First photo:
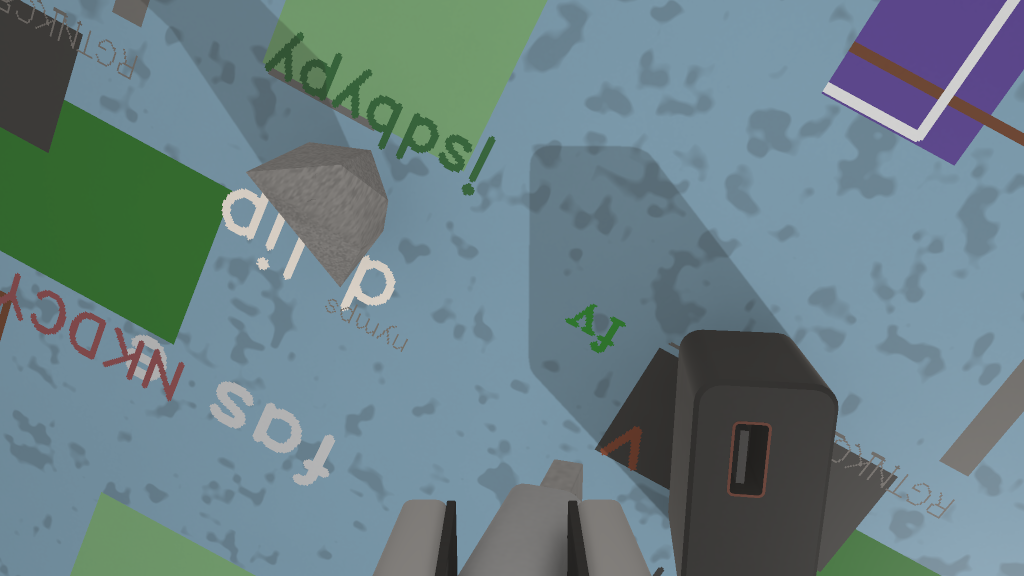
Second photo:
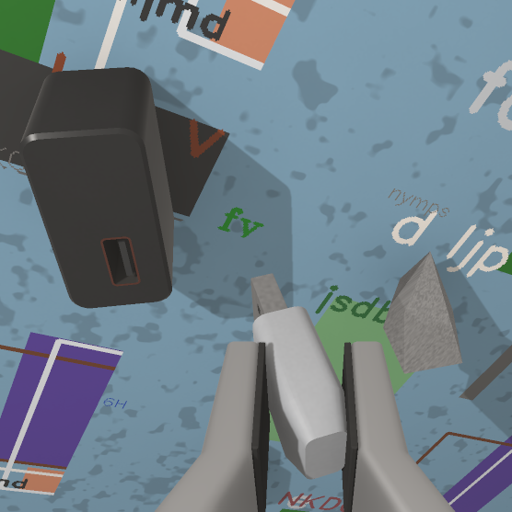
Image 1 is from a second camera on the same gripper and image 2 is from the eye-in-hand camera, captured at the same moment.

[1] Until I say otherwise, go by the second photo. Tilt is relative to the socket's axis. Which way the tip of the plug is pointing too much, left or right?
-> It points too much to the left.
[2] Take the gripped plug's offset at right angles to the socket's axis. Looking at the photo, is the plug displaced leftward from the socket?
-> No
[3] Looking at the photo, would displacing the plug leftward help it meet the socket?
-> Yes
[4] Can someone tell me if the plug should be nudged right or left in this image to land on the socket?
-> It should be nudged left.
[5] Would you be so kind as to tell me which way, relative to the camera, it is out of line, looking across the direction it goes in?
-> Toward the camera
